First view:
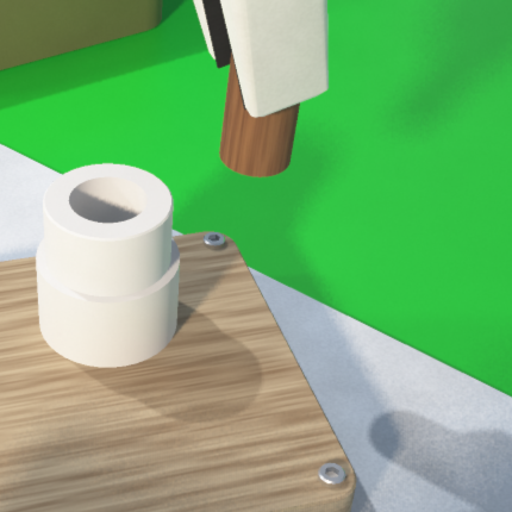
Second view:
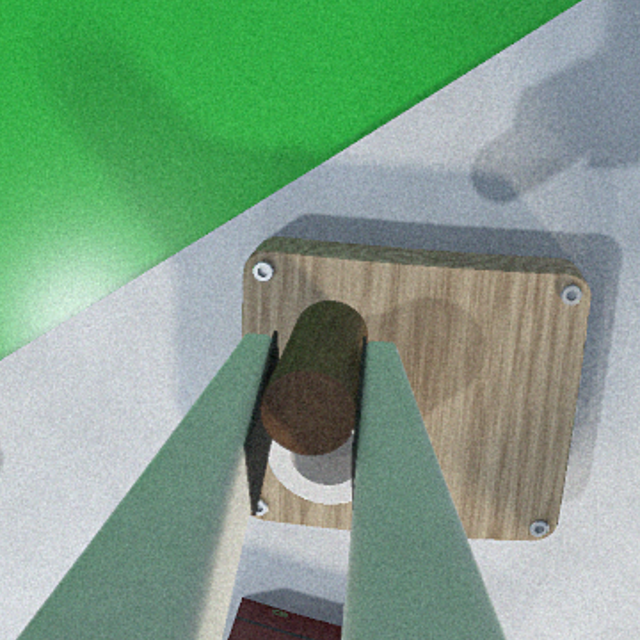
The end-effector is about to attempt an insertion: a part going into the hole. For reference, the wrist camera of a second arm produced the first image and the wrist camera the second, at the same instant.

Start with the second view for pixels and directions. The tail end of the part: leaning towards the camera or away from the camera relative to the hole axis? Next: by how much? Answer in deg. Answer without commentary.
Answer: towards, 2°
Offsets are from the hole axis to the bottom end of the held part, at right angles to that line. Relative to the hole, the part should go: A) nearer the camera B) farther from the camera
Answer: B
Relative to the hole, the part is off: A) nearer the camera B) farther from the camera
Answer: A
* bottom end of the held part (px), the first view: (254, 156)
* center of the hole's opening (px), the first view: (108, 199)
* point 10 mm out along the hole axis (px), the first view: (108, 159)
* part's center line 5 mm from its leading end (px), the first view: (257, 136)
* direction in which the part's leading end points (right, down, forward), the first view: [-0.06, 0.76, 0.65]
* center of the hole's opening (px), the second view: (326, 454)
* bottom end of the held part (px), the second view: (331, 335)
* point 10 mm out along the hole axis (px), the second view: (320, 476)
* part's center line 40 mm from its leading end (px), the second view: (308, 414)
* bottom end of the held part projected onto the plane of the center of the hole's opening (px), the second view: (334, 324)
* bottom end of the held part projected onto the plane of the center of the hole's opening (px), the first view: (252, 181)
